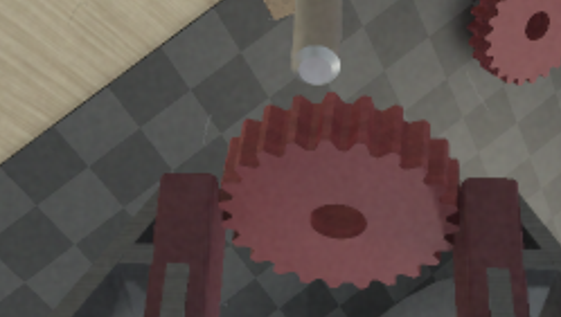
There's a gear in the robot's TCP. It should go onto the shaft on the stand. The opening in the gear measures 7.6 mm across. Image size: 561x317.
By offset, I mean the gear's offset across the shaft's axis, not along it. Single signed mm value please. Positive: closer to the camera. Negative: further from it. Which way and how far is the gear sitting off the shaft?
-1.3
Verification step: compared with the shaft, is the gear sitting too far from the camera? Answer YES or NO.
YES
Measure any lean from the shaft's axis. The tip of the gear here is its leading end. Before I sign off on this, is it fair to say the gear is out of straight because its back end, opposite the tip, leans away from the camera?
Yes
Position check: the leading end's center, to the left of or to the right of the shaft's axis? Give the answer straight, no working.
right
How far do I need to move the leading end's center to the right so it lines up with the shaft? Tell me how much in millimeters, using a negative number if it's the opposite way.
-4.3
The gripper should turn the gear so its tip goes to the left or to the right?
So the tip goes to the left.
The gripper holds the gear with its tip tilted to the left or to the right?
The tip is tilted to the right.
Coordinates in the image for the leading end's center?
(343,176)
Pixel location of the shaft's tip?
(315,70)
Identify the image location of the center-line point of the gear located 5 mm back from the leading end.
(339,205)
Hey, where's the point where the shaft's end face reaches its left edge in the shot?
(298,70)
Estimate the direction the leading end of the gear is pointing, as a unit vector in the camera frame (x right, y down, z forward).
[0.08, -0.84, 0.54]
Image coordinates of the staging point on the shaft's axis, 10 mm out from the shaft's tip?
(313,116)
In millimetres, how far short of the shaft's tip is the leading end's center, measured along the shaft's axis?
20.5 mm
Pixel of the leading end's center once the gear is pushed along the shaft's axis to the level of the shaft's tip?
(344,78)
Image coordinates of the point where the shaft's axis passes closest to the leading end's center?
(311,168)
